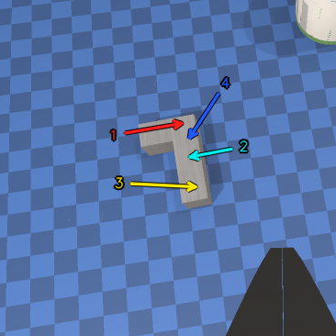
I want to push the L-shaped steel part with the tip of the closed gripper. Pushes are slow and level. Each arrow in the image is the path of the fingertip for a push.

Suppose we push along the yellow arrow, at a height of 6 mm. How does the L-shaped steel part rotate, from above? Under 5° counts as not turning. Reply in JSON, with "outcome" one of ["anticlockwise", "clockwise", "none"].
{"outcome": "anticlockwise"}
